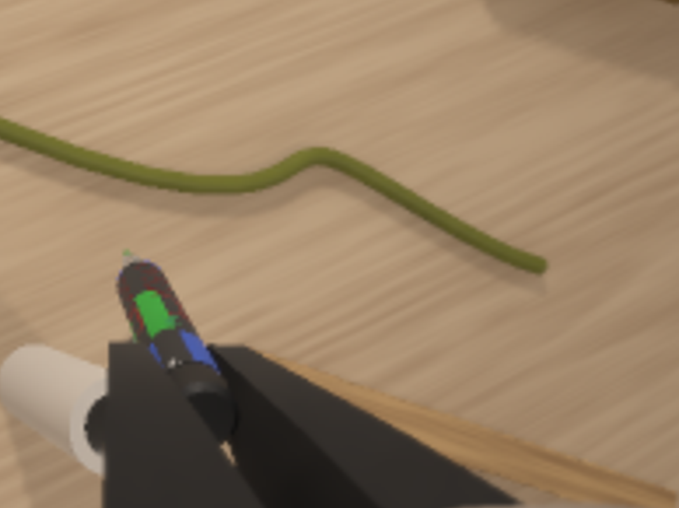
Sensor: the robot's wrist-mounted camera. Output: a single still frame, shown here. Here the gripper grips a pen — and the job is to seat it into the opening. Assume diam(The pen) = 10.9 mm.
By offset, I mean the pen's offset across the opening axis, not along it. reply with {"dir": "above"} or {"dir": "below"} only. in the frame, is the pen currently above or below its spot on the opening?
{"dir": "above"}
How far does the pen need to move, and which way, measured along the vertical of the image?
41 mm toward the bottom
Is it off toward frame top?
Yes
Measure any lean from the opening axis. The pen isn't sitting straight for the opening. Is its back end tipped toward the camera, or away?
Toward
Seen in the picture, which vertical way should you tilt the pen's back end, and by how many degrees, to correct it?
Up, 18.8°
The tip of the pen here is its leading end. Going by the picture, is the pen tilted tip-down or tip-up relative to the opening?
tip-up
